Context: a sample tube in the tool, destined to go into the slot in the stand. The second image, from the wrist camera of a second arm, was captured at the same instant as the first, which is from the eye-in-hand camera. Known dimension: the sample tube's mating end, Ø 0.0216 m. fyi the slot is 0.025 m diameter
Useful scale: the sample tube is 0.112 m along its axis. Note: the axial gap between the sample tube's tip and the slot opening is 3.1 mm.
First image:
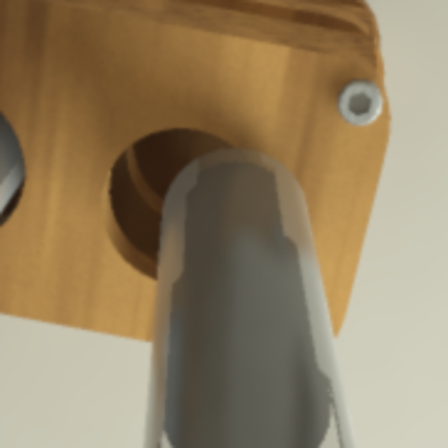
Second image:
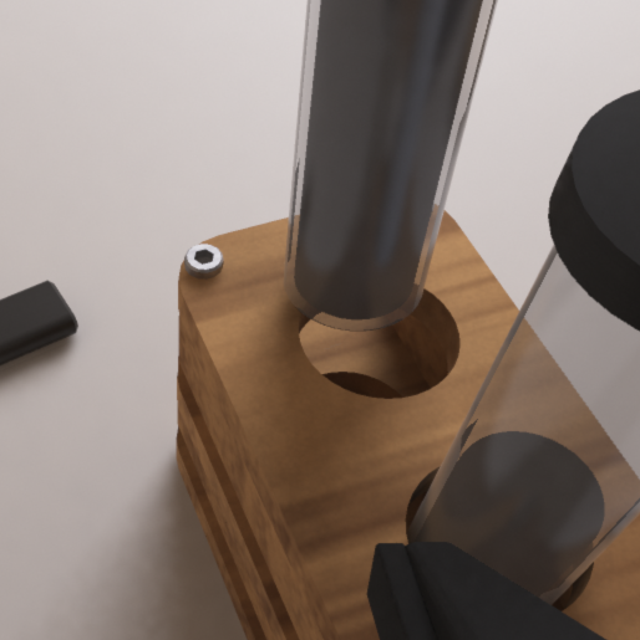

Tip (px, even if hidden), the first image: [234, 217]
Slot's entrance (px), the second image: [378, 333]
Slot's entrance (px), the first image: [182, 209]
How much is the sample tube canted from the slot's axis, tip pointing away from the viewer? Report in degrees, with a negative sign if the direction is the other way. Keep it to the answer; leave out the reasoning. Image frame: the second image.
-4
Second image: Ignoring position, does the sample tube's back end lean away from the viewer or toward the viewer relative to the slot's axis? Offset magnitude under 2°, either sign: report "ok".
Away
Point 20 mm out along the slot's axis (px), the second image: [407, 242]
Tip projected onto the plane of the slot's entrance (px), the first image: [236, 210]
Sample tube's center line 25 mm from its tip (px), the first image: [238, 281]
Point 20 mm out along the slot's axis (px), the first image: [167, 257]
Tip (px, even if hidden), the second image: [351, 285]
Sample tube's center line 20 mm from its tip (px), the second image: [369, 182]
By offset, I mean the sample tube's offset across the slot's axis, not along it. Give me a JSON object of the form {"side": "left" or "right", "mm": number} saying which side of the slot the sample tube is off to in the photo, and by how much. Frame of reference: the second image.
{"side": "left", "mm": 6}
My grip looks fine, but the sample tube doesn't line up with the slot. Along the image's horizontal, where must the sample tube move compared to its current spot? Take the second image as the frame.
To the right of it.
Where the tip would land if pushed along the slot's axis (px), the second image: [348, 298]
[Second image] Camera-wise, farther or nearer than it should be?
Farther
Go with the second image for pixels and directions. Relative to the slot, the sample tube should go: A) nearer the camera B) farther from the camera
A
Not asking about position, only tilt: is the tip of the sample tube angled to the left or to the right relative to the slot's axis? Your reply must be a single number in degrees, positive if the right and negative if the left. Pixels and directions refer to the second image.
4
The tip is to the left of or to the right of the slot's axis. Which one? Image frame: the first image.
Right
